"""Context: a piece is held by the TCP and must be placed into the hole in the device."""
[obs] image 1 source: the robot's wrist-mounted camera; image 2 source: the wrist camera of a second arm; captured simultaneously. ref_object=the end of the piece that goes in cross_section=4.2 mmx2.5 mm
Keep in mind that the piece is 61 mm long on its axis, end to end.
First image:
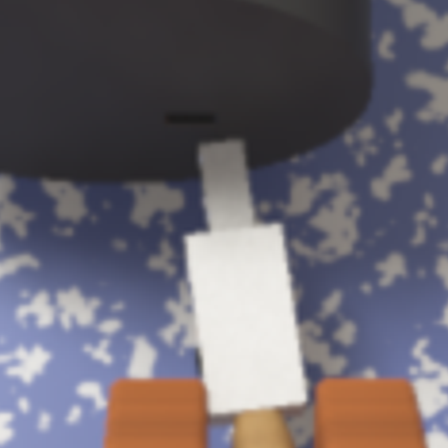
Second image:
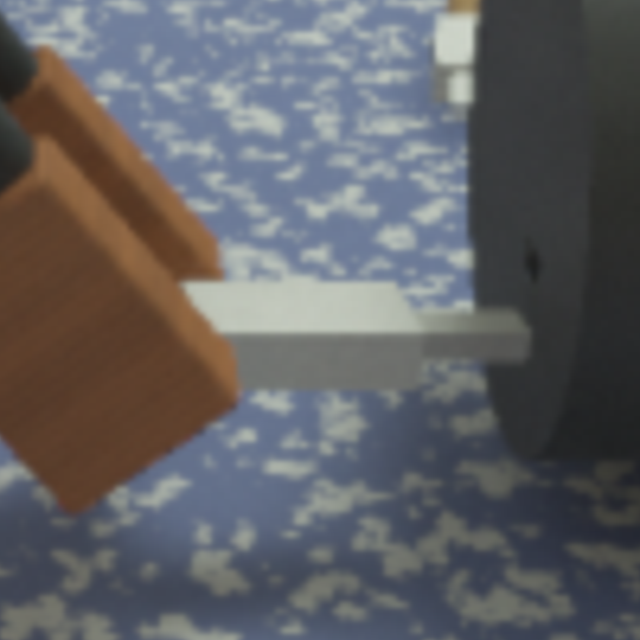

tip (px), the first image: (220, 147)
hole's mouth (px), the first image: (191, 120)
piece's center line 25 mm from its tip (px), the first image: (255, 395)
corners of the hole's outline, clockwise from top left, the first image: (166, 114), (214, 114), (214, 125), (167, 125)
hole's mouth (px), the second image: (532, 267)
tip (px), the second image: (521, 334)
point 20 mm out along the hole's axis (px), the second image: (281, 265)
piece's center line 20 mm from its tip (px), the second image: (275, 335)
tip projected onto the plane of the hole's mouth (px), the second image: (533, 334)
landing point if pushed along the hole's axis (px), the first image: (220, 137)

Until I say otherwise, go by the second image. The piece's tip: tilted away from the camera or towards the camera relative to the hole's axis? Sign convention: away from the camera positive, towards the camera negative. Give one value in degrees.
8.2

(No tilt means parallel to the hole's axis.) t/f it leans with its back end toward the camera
true

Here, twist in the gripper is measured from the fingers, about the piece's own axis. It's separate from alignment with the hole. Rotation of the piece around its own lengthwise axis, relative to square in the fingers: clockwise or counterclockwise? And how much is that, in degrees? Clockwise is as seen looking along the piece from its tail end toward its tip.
Hard to tell from this view: somewhere between 14.0° clockwise and 15.0° counterclockwise. A closer look or another angle would help.

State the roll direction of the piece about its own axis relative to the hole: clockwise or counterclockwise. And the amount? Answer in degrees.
Hard to tell from this view: somewhere between 9.0° clockwise and 20.0° counterclockwise. A closer look or another angle would help.

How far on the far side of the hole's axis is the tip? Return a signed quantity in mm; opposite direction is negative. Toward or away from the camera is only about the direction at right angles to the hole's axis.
0

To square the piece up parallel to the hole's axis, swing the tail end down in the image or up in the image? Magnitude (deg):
up, 0.4°

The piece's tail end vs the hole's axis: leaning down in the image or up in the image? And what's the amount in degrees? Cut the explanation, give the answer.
down, 0.4°

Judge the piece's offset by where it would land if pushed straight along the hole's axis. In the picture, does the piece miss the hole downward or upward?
It misses downward in the picture.

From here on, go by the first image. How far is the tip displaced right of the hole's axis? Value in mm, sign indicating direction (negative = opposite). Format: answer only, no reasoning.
3
